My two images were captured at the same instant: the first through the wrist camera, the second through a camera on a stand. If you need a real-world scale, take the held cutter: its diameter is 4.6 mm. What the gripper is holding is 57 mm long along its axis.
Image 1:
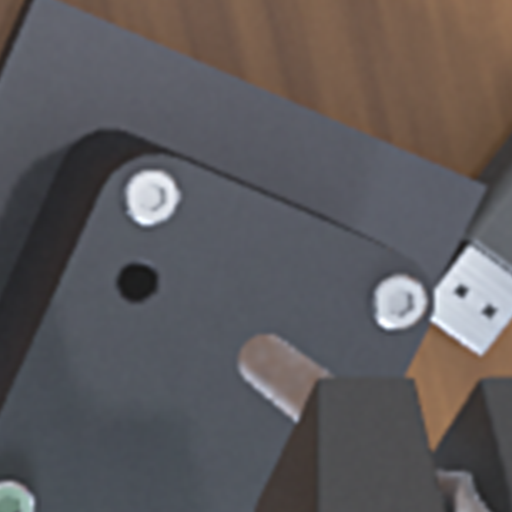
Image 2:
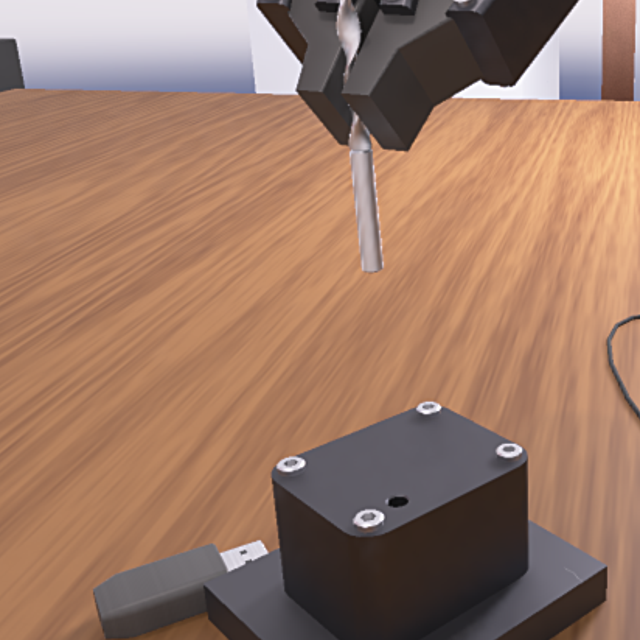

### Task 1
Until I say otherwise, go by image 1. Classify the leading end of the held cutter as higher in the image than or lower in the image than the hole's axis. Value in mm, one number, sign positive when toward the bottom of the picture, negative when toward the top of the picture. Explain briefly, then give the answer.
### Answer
Leading end at (262, 358), hole at (138, 282)
Gap along the axis ≈ 58.8 mm
Pushed straight in, it lands at (136, 247)
Its miss has a component of 34.7 px toward the top of the picture
Scale that way ≈ 8.03 px/mm
Offset = 34.7 / 8.03 = 4.3 mm
Answer: -4.3
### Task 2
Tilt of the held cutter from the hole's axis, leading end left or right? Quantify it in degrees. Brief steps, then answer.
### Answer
Leading end at (262, 358)
30 mm back along its center line: (392, 458)
If it were straight, that would be at (376, 458)
The difference has a component of 15.9 px right
At about 14.36 px/mm, that's 15.9 / 14.36 = 1.1 mm
Its back end leans asin(1.1 / 30) = 2° that way, so its leading end points left
Answer: Left, 2°
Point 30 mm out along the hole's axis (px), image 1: (192, 335)
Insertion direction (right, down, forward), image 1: [0.00, -0.19, 0.98]
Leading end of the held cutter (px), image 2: (372, 270)
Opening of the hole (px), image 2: (397, 500)
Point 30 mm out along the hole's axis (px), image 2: (390, 385)
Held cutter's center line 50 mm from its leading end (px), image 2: (348, 25)
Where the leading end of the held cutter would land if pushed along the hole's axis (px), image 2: (389, 510)
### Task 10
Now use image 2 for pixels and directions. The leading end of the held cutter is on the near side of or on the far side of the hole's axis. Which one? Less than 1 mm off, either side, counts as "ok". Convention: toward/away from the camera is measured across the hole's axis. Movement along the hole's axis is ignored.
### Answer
Near side
